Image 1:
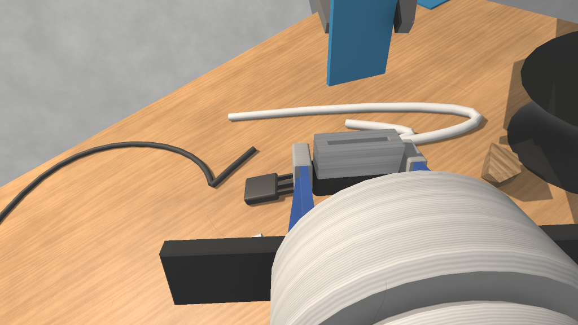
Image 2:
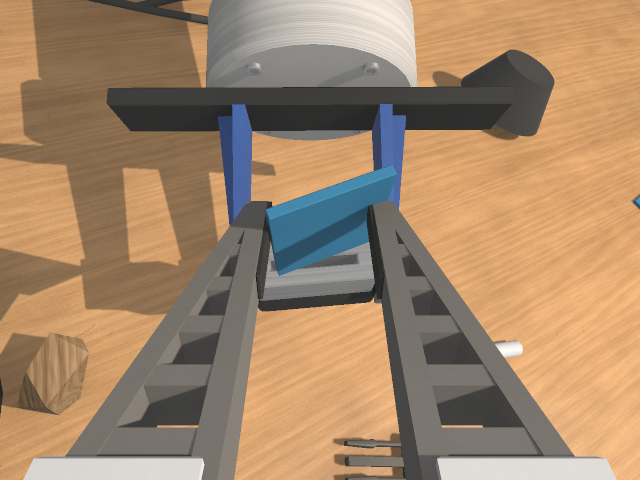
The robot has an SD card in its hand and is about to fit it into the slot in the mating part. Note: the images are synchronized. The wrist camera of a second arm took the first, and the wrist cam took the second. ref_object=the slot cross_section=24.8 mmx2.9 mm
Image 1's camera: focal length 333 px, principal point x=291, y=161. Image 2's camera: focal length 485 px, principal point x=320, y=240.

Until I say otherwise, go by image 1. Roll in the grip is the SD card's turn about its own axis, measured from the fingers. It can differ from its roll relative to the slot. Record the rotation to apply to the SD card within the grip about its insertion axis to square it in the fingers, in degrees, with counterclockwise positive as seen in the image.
-22°

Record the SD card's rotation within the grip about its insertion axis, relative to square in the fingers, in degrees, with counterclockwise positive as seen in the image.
+22°

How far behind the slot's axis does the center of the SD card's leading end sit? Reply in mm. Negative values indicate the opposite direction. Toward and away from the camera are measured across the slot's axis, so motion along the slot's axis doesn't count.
5

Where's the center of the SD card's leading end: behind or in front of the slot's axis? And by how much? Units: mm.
Behind, 5 mm

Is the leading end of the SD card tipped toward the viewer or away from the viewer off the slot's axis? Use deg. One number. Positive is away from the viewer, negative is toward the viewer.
1

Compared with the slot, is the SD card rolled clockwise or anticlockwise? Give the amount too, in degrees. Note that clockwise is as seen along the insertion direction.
Anticlockwise, 17°

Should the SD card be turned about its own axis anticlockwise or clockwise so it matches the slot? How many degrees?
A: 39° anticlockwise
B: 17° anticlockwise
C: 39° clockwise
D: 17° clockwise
D
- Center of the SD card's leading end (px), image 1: x=356, y=78
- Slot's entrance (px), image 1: x=358, y=140
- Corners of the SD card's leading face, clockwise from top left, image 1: x=326, y=84, x=381, y=71, x=384, y=73, x=329, y=86
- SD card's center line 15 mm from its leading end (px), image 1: x=360, y=38
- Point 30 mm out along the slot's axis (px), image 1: x=369, y=70
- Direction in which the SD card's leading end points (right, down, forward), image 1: [0.02, 0.76, 0.65]
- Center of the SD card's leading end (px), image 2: x=325, y=254
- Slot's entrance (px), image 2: x=314, y=261
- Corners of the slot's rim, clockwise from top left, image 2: x=270, y=260, x=356, y=253, x=357, y=262, x=270, y=270
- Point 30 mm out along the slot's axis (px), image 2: x=313, y=220
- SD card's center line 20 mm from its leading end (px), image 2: x=329, y=219
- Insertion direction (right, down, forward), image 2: [-0.01, 0.36, 0.93]
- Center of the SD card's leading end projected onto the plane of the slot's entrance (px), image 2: x=324, y=282
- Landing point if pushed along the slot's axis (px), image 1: x=349, y=131
